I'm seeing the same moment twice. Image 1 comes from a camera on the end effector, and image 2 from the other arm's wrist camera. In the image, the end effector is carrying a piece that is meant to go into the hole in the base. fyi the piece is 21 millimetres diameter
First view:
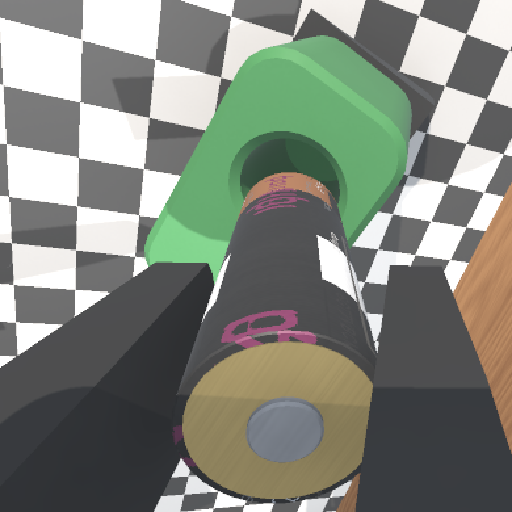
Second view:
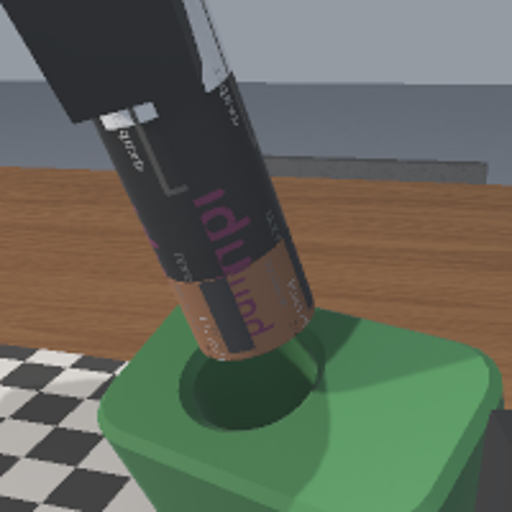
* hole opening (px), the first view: (288, 191)
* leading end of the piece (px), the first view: (291, 219)
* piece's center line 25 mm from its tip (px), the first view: (290, 261)
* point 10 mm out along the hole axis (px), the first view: (277, 205)
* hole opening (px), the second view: (250, 371)
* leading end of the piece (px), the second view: (257, 324)
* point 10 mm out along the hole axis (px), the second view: (233, 332)
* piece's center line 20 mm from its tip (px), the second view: (213, 218)
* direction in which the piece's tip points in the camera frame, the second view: [0.32, 0.74, 0.59]
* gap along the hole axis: 8.5 mm
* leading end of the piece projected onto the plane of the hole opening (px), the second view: (270, 358)
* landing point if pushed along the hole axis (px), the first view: (299, 206)

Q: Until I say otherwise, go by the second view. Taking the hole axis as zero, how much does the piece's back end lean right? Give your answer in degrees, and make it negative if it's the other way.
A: -1

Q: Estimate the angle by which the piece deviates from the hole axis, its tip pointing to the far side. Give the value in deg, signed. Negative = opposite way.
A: -13

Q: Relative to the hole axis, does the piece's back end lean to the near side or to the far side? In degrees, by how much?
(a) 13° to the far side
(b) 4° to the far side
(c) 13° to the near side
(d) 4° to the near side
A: a

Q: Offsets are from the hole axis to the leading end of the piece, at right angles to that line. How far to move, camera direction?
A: 1.3 mm toward the camera.

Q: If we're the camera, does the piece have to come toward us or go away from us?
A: toward us
